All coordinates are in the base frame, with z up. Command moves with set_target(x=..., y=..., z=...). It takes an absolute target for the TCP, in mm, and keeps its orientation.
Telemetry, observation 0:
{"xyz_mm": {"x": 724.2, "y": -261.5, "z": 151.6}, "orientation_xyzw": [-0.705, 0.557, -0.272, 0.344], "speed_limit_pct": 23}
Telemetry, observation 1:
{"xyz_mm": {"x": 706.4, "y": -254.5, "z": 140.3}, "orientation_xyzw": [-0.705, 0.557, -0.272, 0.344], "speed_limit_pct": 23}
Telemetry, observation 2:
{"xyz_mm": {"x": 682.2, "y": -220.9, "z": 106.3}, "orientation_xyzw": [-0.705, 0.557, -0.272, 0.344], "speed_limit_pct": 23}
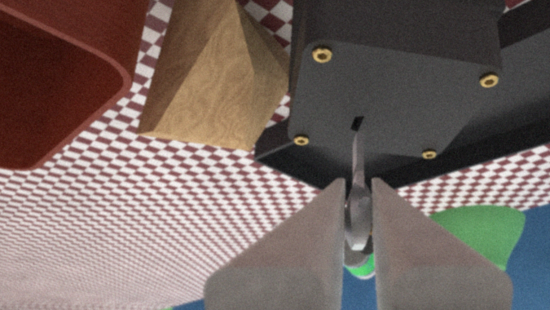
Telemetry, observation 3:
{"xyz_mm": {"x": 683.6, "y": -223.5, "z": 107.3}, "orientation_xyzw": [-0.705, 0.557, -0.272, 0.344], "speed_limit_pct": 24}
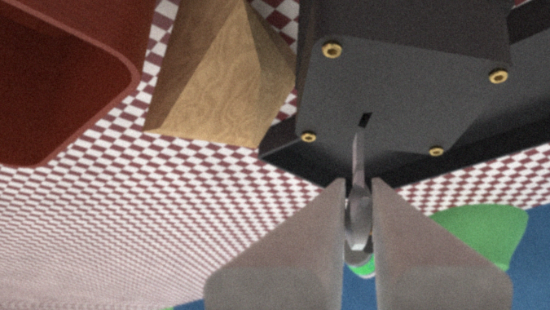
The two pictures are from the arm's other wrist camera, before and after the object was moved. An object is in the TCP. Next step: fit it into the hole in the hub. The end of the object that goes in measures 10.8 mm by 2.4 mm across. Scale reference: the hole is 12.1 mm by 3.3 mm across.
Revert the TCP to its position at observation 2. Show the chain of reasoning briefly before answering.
Now at {"x": 683.6, "y": -223.5, "z": 107.3}
Move by {"x": -1.4, "y": 2.6, "z": -1.0}
x: 683.6 - 1.4 = 682.2
y: -223.5 + 2.6 = -220.9
z: 107.3 - 1.0 = 106.3
Final answer: set_target(x=682.2, y=-220.9, z=106.3)

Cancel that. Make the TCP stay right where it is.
set_target(x=683.6, y=-223.5, z=107.3)

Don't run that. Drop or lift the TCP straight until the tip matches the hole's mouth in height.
set_target(x=683.6, y=-223.5, z=101.0)
